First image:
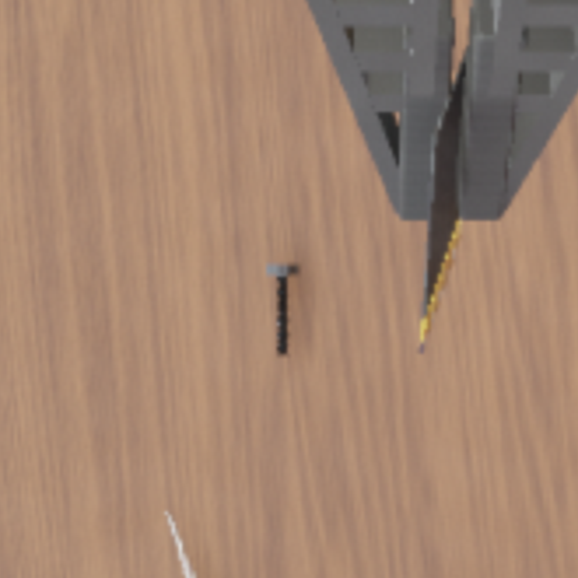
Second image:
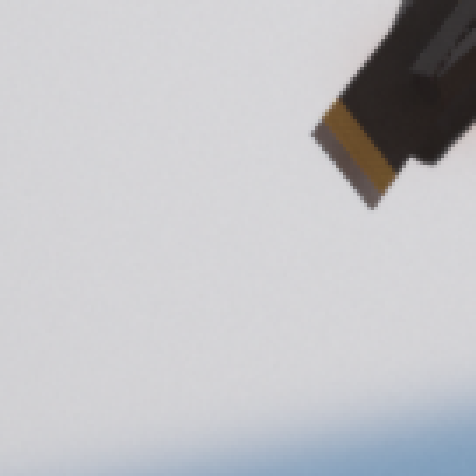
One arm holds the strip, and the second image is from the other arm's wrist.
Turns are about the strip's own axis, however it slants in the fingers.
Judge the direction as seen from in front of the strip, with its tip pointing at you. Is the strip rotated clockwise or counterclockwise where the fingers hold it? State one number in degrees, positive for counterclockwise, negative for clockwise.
+17

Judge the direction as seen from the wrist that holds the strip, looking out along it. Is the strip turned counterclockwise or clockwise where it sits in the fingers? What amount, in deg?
clockwise, 17°

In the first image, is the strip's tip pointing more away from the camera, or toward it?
away

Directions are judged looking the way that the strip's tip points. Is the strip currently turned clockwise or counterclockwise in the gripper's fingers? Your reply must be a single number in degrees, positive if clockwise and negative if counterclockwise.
+17

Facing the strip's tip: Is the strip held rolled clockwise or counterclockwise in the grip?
counterclockwise
